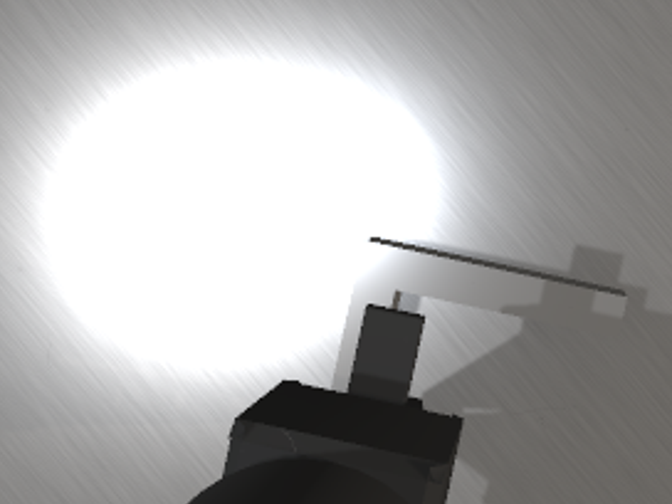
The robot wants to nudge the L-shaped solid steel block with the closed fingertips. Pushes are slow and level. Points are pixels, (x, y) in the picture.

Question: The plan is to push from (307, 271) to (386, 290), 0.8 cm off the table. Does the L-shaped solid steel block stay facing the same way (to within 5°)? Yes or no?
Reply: Yes
